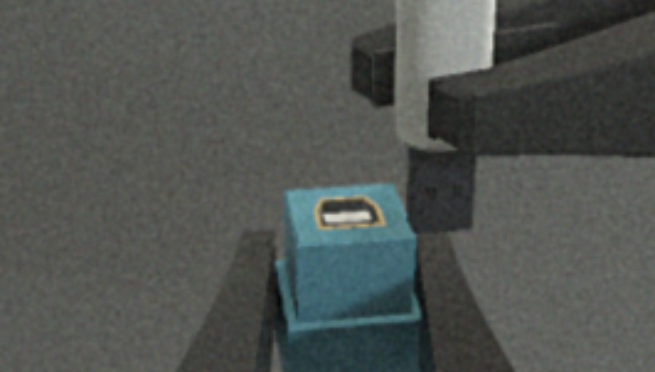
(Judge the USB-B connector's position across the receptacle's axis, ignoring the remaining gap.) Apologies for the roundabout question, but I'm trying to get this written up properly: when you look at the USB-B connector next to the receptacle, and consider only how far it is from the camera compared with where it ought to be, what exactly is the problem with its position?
It's too close to the camera
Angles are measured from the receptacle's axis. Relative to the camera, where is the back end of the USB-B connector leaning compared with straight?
Away from the camera
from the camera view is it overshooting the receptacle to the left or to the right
to the right
